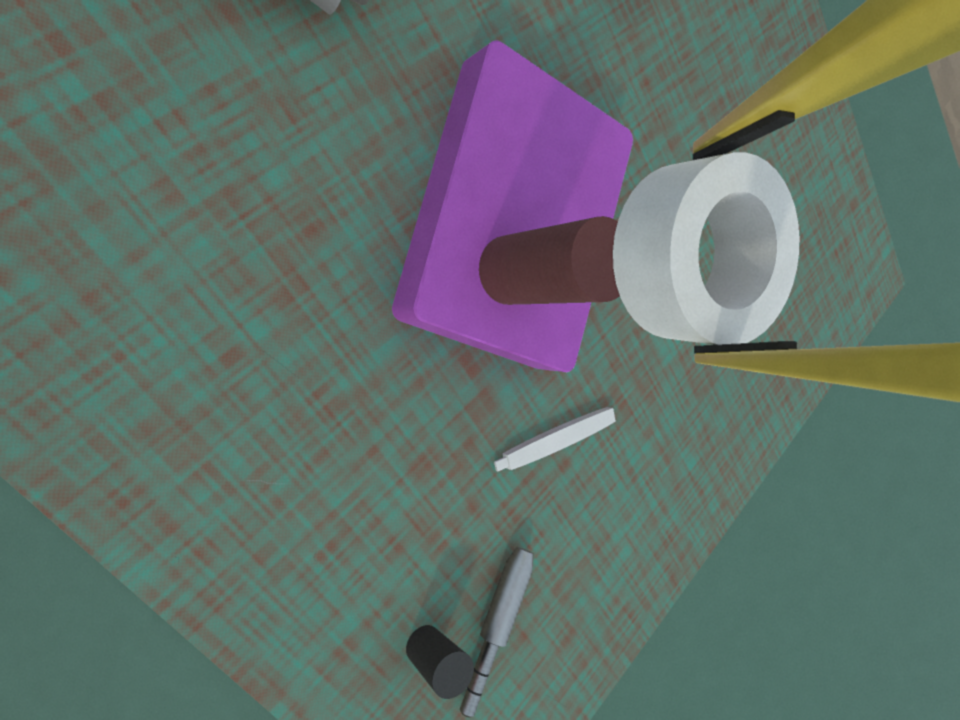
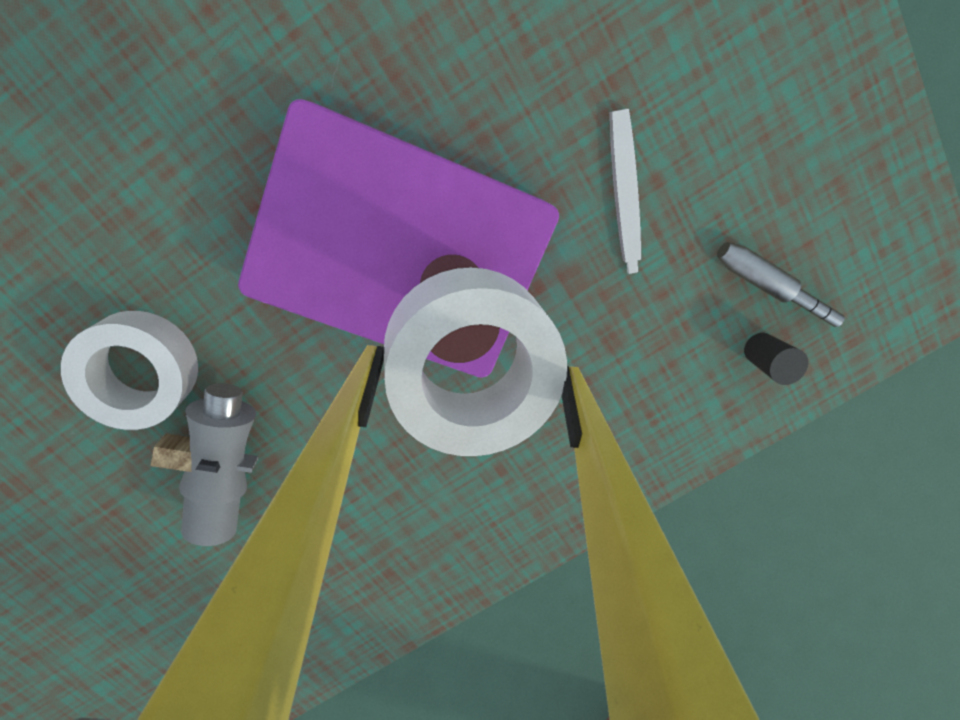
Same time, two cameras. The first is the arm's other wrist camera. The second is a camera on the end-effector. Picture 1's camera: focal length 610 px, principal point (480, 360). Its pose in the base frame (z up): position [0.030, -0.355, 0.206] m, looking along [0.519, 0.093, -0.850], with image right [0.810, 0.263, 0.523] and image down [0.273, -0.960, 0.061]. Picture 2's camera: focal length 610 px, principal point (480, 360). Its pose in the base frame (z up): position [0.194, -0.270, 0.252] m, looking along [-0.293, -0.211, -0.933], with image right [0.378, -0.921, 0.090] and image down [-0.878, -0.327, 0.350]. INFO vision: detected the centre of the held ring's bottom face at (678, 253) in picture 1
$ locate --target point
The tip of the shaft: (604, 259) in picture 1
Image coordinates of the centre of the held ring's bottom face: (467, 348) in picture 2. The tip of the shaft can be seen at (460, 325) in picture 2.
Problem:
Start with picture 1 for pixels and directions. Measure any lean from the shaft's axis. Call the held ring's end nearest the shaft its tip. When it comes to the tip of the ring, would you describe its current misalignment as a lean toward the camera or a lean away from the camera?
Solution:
Away
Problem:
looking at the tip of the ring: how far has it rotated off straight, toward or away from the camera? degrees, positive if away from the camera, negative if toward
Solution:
+3°
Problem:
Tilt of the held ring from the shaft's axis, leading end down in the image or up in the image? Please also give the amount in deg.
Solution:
up, 4°
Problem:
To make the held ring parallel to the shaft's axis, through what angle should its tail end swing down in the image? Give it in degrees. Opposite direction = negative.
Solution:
-4
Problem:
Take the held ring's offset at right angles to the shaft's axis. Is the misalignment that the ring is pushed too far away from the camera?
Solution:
Yes
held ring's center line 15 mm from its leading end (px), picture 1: (726, 252)
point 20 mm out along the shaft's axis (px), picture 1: (656, 253)
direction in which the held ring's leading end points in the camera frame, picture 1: [-0.48, -0.13, 0.87]
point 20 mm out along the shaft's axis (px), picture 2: (464, 346)
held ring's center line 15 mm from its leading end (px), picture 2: (475, 370)
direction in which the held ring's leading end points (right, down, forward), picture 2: [-0.15, -0.39, 0.91]
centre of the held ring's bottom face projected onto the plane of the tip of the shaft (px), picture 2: (461, 320)
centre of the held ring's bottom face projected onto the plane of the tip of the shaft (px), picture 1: (608, 260)
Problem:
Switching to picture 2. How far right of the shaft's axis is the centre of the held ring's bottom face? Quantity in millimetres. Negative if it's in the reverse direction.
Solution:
0.8
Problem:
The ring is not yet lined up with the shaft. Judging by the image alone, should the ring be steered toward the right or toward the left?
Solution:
Toward the left
